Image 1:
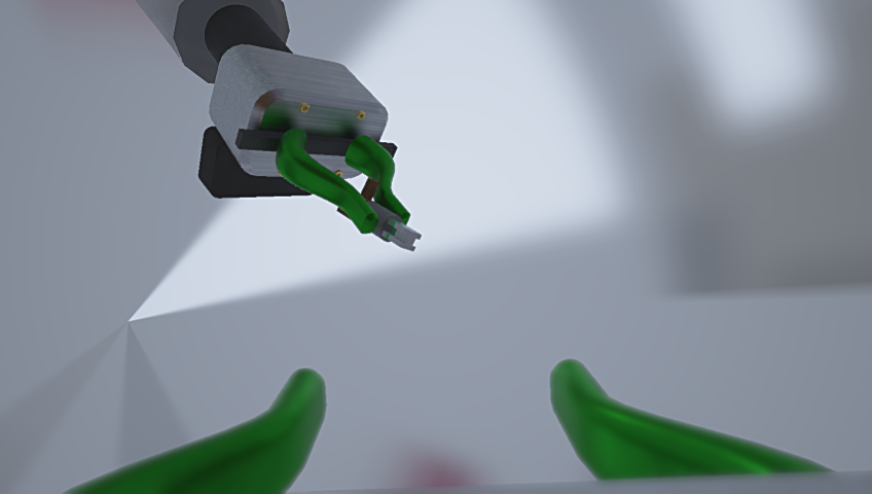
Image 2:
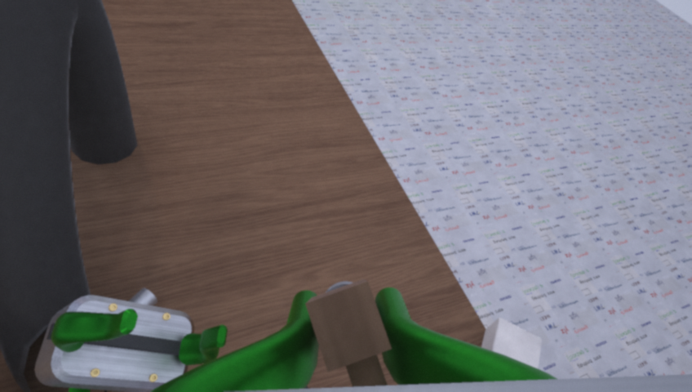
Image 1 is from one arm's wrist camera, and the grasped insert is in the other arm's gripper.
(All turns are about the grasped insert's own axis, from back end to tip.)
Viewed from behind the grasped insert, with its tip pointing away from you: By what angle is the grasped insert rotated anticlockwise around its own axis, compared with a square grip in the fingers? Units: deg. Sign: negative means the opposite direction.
17
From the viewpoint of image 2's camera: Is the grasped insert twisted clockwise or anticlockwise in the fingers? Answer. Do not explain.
anticlockwise
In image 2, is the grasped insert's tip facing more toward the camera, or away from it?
away
